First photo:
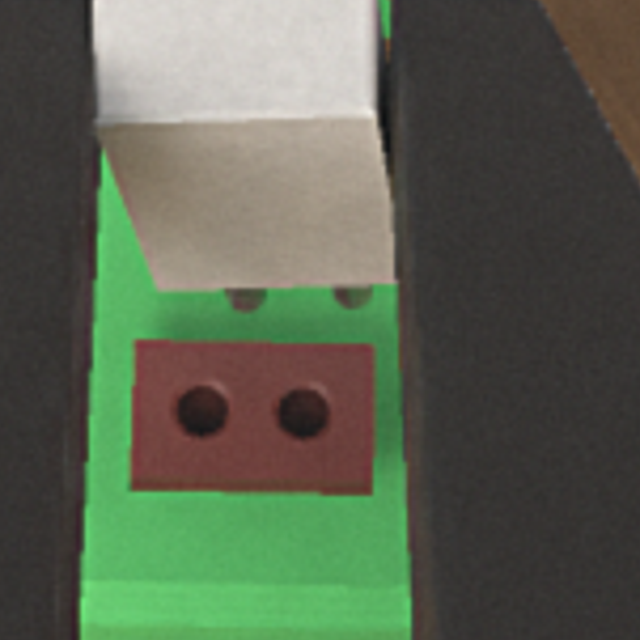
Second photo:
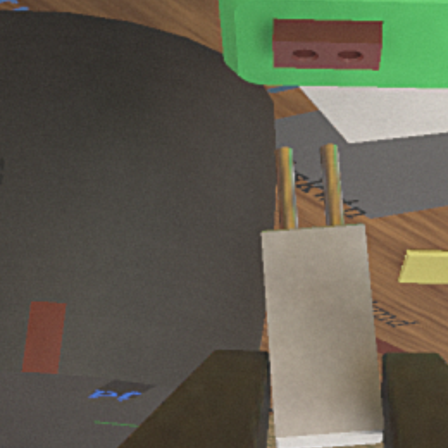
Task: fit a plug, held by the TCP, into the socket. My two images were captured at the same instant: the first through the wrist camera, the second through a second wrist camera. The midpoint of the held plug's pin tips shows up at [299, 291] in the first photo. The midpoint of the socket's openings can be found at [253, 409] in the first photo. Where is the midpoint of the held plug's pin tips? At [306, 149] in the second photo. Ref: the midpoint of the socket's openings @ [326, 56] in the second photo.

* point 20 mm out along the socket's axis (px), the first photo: [253, 288]
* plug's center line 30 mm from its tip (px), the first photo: [240, 70]
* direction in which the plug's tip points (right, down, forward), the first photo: [0.09, 0.34, 0.94]
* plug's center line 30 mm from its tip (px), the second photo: [327, 414]
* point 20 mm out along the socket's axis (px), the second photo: [324, 225]
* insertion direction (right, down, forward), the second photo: [0.01, -0.94, 0.35]
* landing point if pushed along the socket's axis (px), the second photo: [307, 67]
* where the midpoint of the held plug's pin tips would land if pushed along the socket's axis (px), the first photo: [296, 351]
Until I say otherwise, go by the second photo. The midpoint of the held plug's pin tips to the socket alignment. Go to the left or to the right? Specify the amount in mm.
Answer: right, 2.2 mm
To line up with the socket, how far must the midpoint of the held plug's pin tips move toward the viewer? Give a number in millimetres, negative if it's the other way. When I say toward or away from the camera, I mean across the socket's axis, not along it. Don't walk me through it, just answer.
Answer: 3.1
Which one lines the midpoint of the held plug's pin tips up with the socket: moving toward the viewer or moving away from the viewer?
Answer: toward
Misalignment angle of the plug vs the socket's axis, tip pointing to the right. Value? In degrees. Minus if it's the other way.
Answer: -5
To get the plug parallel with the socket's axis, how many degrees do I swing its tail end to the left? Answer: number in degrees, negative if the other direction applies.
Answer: 5
